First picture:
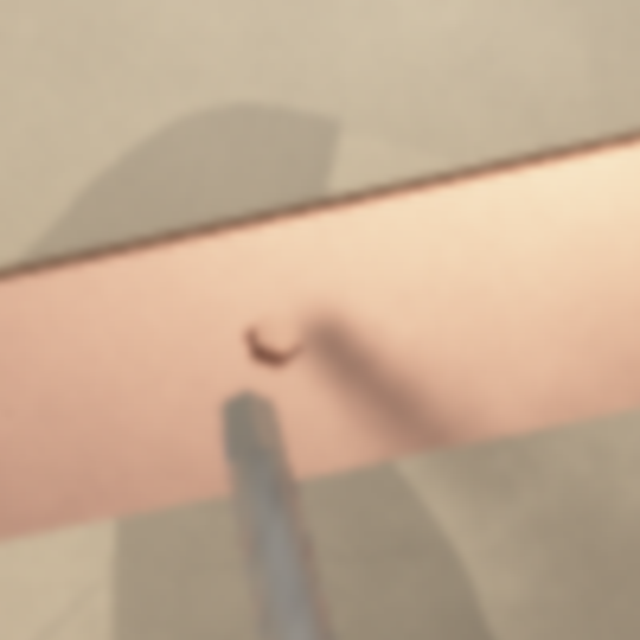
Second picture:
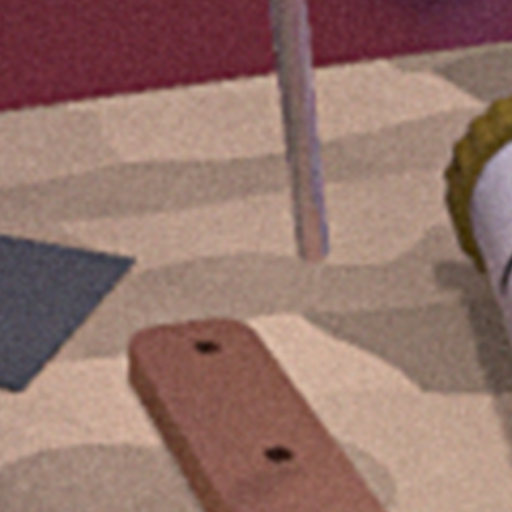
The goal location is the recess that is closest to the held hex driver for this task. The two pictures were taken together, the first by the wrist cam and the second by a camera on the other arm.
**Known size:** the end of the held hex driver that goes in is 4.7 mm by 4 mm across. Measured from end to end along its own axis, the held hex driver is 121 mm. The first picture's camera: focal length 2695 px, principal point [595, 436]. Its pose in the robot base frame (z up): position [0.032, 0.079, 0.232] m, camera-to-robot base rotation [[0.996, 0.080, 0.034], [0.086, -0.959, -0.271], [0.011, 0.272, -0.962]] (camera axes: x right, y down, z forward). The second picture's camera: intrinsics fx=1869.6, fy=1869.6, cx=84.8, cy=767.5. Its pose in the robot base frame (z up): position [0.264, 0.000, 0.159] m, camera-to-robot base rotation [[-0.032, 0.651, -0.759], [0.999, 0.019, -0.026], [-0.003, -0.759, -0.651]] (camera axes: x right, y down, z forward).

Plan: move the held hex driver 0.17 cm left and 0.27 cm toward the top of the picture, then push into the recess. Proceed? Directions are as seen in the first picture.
Not yet. That move goes the wrong way. Swing the held hex driver's rear end 11.6° left and 10.9° toward the top of the picture, pivoting on its tip. Roll it 13.6° counterclockwise, as seen from its rear end. Shift the held hex driver 0.17 cm left and 0.27 cm toward the bottom of the picture. Then slide it straight in.
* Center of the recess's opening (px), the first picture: [272, 341]
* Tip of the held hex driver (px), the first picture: [246, 415]
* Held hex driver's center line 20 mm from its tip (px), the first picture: [276, 545]
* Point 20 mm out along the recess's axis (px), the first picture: [246, 401]
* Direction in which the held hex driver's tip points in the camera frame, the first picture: [-0.21, -0.44, 0.87]
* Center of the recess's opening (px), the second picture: [278, 454]
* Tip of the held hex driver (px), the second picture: [313, 255]
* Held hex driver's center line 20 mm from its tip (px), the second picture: [301, 135]
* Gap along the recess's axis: 3.37 cm
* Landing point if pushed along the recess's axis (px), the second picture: [297, 459]
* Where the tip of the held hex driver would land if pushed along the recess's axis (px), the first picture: [291, 310]
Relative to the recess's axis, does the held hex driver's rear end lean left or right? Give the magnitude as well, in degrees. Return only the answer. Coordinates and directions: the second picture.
Left, 8.7°
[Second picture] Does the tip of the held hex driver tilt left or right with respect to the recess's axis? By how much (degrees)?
Right, 8.7°
